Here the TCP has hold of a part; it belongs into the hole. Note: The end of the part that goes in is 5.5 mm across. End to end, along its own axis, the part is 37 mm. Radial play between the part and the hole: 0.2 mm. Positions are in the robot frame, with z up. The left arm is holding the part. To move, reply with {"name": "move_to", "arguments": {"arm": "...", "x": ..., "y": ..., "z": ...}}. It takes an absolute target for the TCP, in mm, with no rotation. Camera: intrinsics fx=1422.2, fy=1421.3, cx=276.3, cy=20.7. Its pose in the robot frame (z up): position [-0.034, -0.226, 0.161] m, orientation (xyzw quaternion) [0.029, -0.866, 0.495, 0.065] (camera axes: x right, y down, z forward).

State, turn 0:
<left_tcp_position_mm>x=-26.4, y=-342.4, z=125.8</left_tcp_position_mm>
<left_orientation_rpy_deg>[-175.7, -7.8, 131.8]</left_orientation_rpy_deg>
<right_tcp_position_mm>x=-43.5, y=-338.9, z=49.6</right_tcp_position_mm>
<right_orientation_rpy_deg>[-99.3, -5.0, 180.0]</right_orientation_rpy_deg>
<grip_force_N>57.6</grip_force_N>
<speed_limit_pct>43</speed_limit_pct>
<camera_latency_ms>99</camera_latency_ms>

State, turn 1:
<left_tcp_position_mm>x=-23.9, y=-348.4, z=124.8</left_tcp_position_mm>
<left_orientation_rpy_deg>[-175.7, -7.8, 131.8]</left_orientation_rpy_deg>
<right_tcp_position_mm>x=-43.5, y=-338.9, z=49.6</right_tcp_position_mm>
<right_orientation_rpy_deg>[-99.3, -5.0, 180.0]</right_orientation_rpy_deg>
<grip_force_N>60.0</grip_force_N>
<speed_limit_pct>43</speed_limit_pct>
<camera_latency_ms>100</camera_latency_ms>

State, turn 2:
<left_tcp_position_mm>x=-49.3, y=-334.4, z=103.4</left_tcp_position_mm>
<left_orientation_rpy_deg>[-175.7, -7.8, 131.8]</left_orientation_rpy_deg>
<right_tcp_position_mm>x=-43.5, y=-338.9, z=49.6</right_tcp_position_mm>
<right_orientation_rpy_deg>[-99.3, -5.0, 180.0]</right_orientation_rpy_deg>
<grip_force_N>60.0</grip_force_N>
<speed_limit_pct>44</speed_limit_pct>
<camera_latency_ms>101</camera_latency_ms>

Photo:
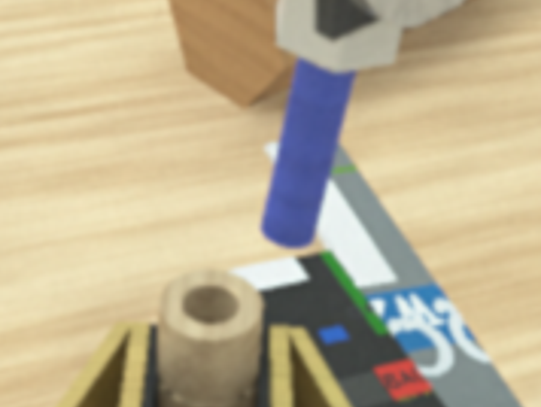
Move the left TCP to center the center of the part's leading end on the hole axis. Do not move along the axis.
{"name": "move_to", "arguments": {"arm": "left", "x": -42.2, "y": -335.7, "z": 102.8}}
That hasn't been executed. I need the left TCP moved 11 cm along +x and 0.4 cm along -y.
{"name": "move_to", "arguments": {"arm": "left", "x": 60.7, "y": -338.4, "z": 103.4}}
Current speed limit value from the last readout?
44%
